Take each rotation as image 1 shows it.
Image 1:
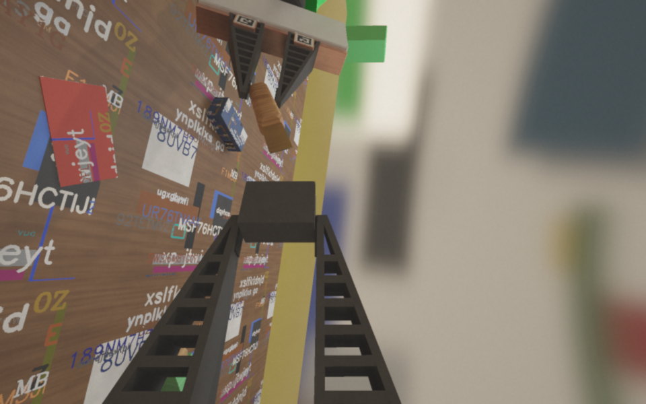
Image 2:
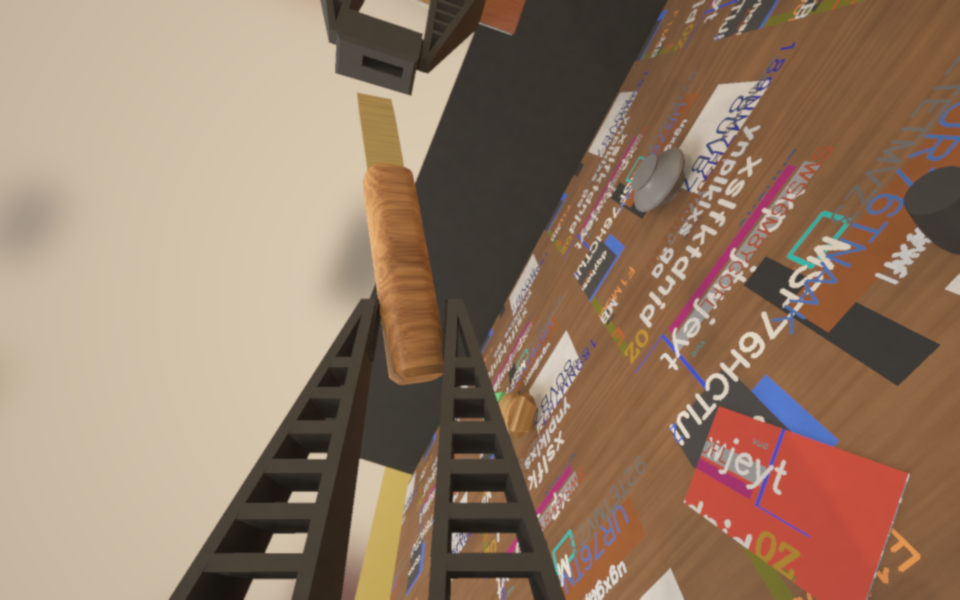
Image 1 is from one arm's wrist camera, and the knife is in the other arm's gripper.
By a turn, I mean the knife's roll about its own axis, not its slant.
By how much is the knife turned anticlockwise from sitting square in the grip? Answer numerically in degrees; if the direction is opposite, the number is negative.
+25
